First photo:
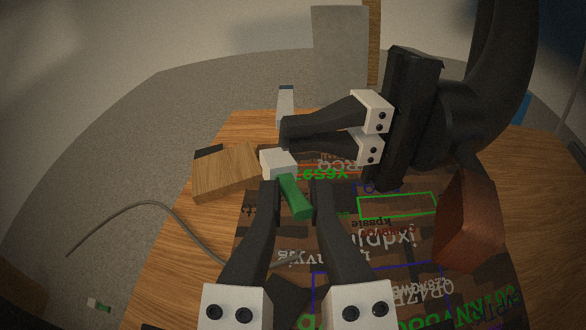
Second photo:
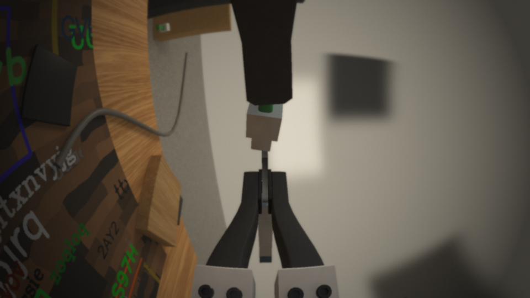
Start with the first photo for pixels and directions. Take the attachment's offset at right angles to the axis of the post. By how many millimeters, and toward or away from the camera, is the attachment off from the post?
2 mm away from the camera.
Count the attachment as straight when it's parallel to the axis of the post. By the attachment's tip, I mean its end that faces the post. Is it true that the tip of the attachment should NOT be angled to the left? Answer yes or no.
yes
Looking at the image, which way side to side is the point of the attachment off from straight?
Left
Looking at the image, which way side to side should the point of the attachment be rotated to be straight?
Right
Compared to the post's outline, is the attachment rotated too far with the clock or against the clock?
with
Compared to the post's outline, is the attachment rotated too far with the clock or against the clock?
with
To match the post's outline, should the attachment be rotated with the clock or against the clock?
against
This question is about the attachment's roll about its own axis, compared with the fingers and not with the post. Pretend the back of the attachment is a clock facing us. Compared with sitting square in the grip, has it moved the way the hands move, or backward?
It has moved the way the hands move, 6°.
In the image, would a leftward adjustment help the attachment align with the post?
No
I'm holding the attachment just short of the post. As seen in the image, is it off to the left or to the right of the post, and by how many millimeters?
To the left, 7 mm
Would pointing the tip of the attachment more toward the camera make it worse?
No
